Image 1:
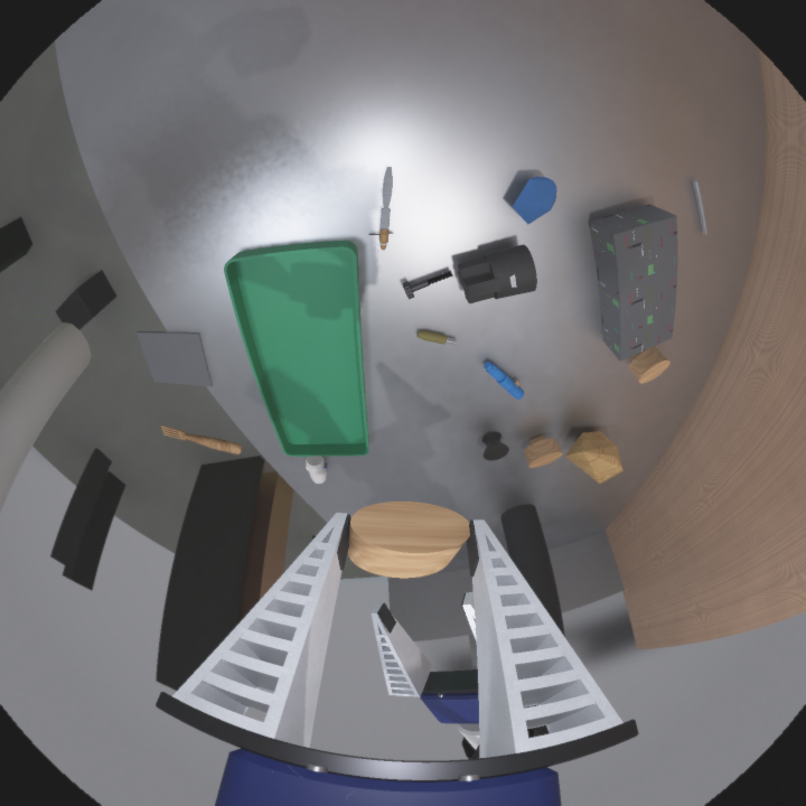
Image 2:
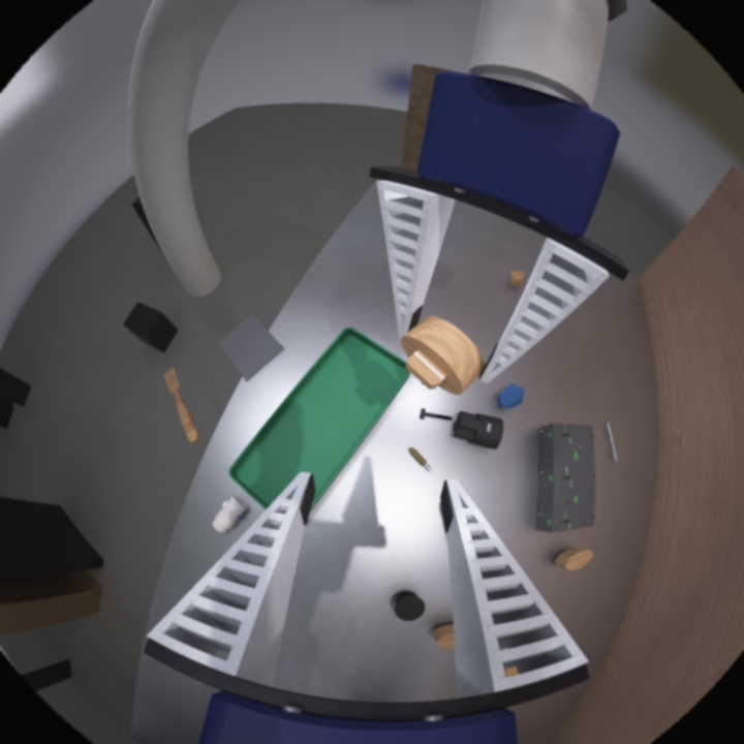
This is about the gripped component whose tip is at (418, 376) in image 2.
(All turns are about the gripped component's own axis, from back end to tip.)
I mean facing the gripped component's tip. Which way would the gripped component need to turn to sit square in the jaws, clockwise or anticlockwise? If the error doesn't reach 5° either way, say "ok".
Anticlockwise
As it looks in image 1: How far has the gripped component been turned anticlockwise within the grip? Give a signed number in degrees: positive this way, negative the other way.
8
